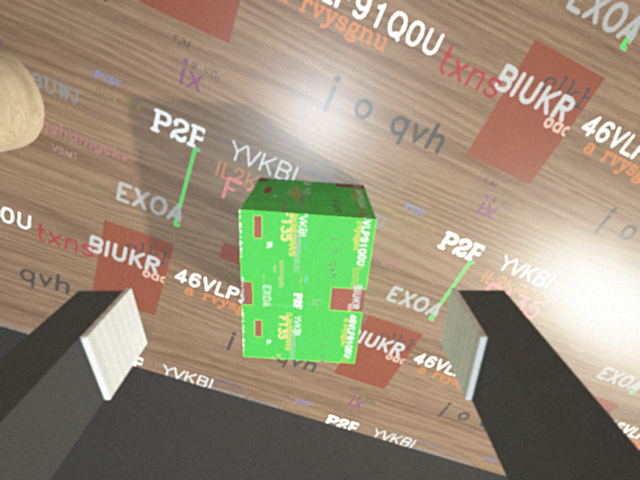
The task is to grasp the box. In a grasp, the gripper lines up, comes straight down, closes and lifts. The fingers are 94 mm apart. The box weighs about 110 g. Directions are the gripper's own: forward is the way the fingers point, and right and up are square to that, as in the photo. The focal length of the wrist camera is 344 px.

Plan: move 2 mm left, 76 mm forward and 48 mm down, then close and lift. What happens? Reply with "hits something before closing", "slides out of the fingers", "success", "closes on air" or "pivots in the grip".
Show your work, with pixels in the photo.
Open fingertips: (219, 299) and (385, 299)
Their height above the table: 66 mm
Way in: clear.
Between the pads: nothing. They close 4 mm short of it.
Answer: closes on air

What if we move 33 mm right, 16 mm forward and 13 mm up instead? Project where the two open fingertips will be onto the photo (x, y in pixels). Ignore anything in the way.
(253, 254) and (537, 254)

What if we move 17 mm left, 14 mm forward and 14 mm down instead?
(120, 322) and (378, 322)
